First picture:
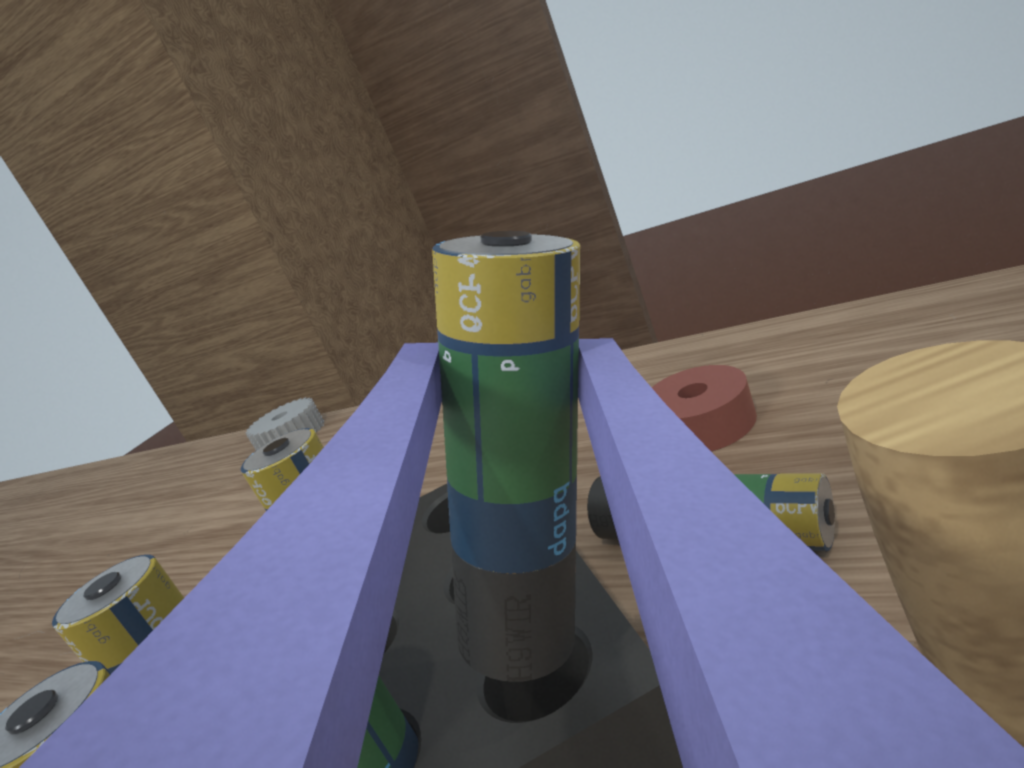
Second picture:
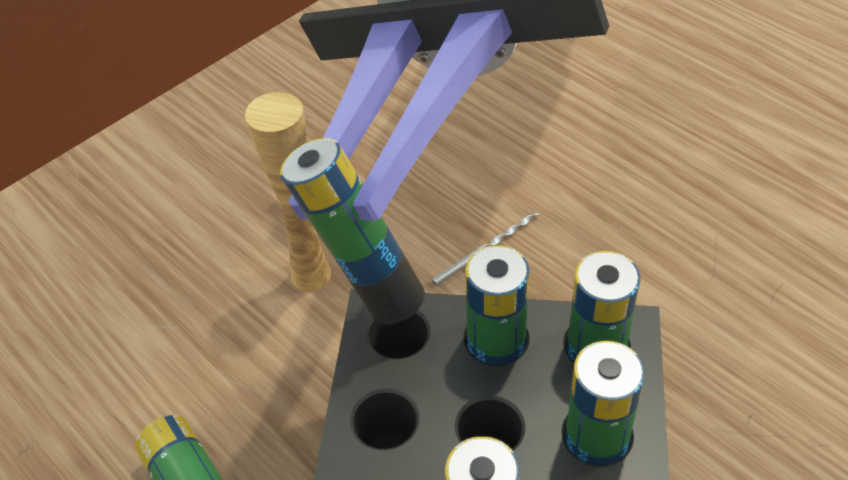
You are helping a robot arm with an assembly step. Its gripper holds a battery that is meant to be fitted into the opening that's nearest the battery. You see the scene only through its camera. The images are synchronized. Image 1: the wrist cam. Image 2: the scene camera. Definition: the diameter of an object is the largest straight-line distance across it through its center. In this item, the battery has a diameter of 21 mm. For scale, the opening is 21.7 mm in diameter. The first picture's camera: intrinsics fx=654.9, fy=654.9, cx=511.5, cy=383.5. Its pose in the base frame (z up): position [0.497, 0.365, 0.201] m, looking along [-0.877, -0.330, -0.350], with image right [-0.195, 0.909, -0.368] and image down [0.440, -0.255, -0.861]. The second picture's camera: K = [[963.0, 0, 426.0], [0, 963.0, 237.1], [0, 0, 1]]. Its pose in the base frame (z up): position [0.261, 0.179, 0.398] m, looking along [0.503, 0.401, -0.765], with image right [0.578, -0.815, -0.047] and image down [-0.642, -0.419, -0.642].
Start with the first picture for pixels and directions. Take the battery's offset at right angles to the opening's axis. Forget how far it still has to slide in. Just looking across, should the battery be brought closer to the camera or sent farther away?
farther away
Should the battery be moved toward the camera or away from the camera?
away from the camera
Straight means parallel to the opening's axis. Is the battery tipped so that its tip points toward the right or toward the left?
Its tip points toward the left.
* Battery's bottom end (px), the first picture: (516, 638)
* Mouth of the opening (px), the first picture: (533, 667)
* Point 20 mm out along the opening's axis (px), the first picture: (494, 589)
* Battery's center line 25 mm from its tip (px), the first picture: (513, 517)
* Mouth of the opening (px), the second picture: (397, 331)
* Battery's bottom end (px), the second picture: (398, 302)
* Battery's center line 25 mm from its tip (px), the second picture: (369, 255)
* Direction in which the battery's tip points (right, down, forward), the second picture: [0.38, 0.67, 0.64]
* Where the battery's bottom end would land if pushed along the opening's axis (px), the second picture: (400, 321)
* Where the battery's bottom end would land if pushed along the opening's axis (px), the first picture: (539, 684)
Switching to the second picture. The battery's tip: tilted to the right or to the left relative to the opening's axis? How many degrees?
18.5° right
